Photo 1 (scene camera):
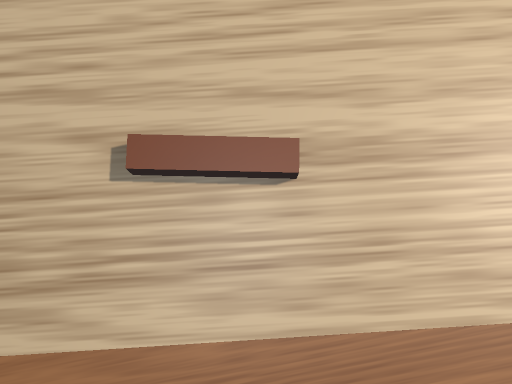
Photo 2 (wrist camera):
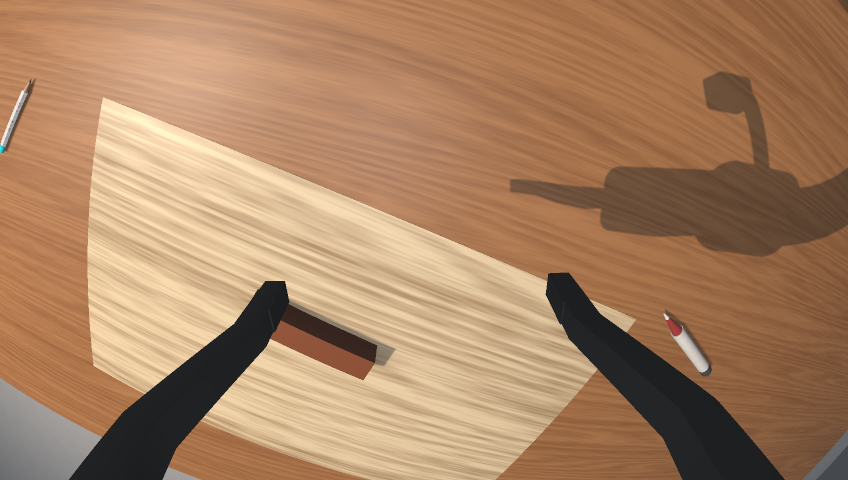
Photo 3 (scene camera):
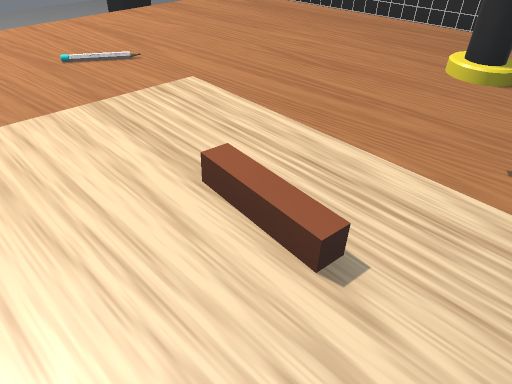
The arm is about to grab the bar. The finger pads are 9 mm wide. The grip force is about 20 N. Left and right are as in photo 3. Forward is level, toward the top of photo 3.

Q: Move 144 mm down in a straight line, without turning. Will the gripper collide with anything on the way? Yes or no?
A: No
